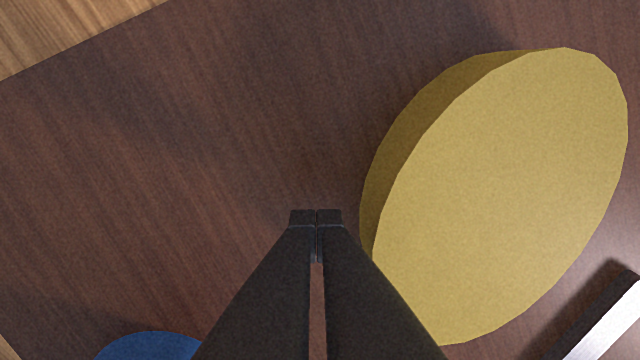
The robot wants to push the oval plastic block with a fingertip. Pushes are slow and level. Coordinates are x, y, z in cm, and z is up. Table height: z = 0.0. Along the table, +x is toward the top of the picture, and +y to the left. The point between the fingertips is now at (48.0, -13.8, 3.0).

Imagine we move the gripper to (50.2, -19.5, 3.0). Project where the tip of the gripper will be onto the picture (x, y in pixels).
(462, 175)

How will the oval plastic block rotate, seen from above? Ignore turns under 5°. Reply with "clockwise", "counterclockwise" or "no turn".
clockwise
